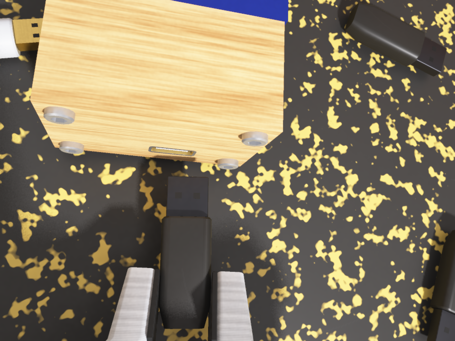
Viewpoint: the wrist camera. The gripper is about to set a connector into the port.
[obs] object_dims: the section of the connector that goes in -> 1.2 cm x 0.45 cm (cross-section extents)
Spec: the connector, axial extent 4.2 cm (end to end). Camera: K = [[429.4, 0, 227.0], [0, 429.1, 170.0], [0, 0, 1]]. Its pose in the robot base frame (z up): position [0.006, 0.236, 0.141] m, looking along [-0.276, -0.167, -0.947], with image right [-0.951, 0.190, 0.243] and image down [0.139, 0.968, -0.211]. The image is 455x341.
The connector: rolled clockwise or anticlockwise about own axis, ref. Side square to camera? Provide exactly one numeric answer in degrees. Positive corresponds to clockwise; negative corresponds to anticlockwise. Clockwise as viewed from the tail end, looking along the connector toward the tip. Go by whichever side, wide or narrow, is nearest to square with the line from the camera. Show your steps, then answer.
Across its tip, its midline runs from (167, 177) to (208, 178)
Square to the camera, that would run from (167, 177) to (208, 178)
So it's rolled about 0°
Final answer: 0
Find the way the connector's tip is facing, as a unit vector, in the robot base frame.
[-0.20, -0.98, -0.01]
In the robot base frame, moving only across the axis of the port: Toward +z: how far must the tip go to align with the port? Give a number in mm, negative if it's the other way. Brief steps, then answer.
Move to the right ≈ -5.2 mm, along [-0.96, 0.24, 0.12]
Move away from the viewer ≈ -0.3 mm, along [-0.12, 0.03, -0.99]
z: -5.2 × 0.12 + -0.3 × -0.99 = -0.3 mm
Final answer: -0.3
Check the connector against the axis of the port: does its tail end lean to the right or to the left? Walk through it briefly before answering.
Tip at (188, 177)
30 mm back along its center line: (185, 281)
If it were straight, that would be at (181, 281)
The difference has a component of 4.1 px to the right
At about 3.56 px/mm, that's 4.1 / 3.56 = 1.2 mm
Its tail end leans asin(1.2 / 30) = 2° that way, so its tip points to the left
Final answer: Right
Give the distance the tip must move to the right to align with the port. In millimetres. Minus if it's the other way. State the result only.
-5.2
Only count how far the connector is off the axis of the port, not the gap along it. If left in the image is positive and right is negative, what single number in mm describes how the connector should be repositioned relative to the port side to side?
+5.2 mm
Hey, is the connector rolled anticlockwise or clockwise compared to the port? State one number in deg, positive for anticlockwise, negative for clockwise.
9
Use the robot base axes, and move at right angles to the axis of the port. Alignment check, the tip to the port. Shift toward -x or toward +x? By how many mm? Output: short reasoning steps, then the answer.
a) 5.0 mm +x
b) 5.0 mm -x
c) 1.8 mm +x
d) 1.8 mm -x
Move to the right ≈ -5.2 mm, along [-0.96, 0.24, 0.12]
Move away from the viewer ≈ -0.3 mm, along [-0.12, 0.03, -0.99]
x: -5.2 × -0.96 + -0.3 × -0.12 = 5.0 mm
Final answer: a
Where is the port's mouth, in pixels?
(172, 151)
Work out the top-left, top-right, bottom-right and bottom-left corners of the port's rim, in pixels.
(152, 146), (194, 151), (191, 155), (150, 151)
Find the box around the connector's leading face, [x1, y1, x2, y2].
[167, 175, 208, 180]
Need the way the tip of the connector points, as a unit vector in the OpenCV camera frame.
[0.01, -0.97, 0.23]
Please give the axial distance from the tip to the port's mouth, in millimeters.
7.8 mm
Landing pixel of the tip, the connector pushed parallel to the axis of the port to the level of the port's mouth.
(189, 152)
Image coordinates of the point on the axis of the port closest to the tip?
(170, 176)
